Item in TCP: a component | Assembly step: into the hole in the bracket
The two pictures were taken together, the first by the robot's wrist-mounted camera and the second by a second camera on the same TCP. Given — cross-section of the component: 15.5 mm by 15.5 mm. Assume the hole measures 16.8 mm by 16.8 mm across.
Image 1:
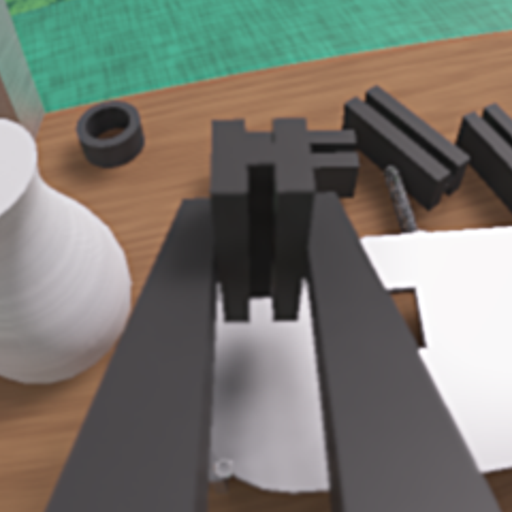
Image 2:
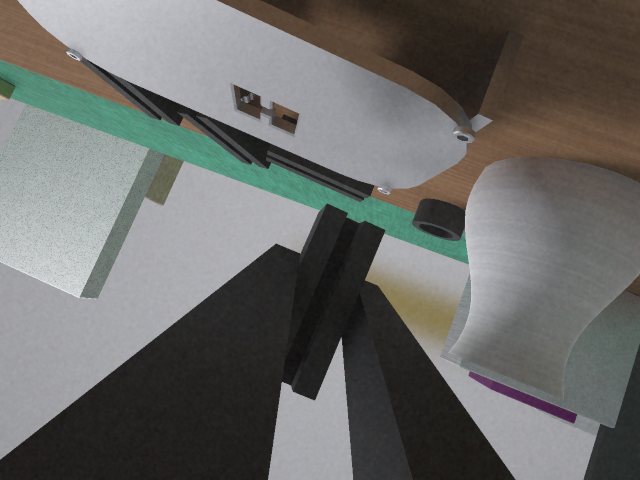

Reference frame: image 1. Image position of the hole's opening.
[388, 319]
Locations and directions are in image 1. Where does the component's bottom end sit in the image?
[260, 290]
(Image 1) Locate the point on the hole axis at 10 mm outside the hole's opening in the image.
[395, 299]
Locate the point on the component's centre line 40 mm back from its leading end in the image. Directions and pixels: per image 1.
[260, 165]
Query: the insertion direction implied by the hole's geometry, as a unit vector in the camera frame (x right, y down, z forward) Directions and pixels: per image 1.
[0.06, 0.65, 0.75]
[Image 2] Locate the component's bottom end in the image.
[350, 220]
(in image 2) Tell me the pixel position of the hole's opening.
[265, 112]
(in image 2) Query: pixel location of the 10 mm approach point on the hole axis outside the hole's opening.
[249, 147]
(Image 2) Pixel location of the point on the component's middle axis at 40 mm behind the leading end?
[286, 368]
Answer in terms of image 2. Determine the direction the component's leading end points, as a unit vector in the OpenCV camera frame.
[0.39, -0.91, 0.12]
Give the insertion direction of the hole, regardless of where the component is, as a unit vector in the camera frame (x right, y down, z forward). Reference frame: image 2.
[0.37, -0.92, 0.12]
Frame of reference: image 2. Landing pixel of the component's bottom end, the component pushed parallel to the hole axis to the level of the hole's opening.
[373, 161]
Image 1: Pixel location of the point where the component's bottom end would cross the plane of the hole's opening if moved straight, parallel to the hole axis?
[261, 324]
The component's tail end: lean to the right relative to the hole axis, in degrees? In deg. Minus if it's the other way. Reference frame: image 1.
+1
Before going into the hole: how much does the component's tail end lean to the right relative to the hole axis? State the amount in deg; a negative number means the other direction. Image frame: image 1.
+1
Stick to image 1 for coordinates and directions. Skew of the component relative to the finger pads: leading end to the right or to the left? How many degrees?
left, 1°
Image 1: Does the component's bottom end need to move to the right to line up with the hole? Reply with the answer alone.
yes
